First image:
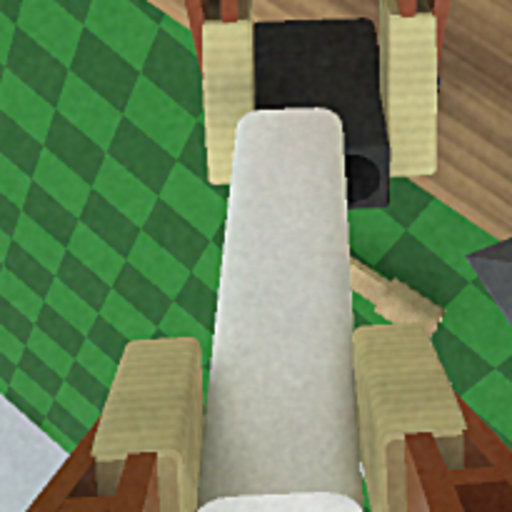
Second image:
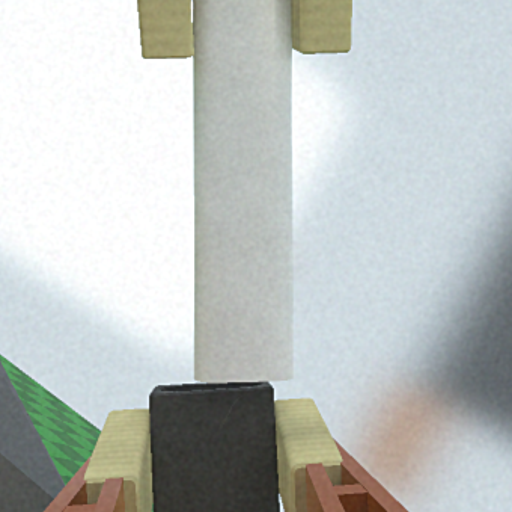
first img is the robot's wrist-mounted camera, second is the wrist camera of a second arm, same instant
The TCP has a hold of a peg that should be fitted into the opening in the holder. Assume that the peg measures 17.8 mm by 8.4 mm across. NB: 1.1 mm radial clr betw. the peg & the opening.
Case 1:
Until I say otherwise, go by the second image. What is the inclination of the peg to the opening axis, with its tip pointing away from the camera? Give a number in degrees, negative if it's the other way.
3
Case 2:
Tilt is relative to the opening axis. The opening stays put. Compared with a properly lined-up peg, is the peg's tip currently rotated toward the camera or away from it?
The tip is rotated 3° away from the camera.
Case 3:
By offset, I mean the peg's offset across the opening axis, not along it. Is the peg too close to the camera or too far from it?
Too close
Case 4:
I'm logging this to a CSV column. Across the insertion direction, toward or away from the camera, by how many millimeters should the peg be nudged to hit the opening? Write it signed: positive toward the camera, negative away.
-12.8
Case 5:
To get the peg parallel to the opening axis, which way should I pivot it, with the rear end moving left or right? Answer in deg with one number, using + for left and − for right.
2
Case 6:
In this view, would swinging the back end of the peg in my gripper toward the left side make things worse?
No
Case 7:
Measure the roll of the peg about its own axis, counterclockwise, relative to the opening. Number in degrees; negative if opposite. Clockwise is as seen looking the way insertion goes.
2
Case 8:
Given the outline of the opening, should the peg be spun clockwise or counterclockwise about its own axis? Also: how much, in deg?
clockwise, 2°
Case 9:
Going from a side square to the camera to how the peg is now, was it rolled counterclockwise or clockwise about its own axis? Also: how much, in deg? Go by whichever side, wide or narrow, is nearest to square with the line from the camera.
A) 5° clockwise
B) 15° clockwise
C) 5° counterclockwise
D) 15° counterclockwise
C
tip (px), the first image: (289, 130)
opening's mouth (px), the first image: (324, 181)
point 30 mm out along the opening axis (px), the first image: (335, 301)
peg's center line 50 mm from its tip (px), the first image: (283, 337)
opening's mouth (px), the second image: (211, 386)
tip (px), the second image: (244, 377)
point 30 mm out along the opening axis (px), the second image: (204, 233)
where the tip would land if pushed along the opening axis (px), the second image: (245, 392)
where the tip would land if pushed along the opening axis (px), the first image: (289, 122)
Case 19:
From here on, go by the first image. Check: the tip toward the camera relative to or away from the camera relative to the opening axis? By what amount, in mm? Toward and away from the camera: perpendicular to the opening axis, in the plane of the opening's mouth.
toward, 13.2 mm
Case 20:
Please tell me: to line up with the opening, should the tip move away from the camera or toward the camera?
away
